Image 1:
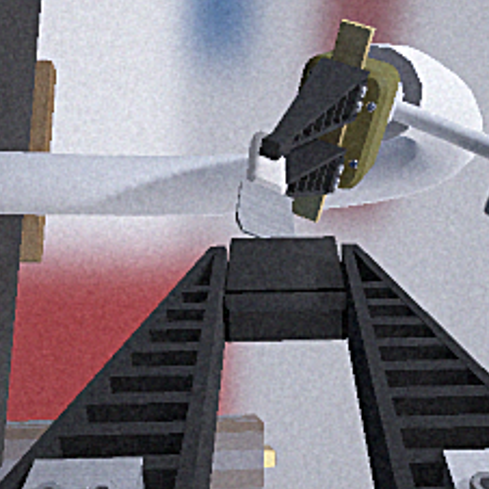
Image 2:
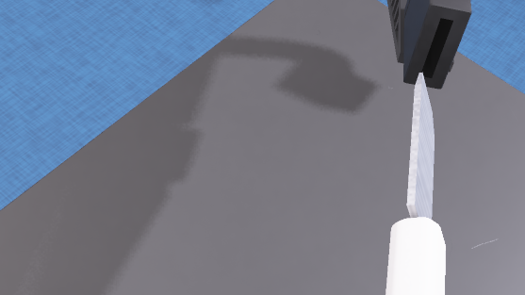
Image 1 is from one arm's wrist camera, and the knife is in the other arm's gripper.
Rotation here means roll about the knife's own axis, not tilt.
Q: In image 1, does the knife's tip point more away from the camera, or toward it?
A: toward
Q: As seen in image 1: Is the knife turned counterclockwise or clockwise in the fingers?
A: clockwise
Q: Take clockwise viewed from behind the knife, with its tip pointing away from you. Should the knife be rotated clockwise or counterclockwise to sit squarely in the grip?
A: clockwise
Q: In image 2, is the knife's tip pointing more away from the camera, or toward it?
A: away
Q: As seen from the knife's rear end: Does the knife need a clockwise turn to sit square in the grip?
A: yes
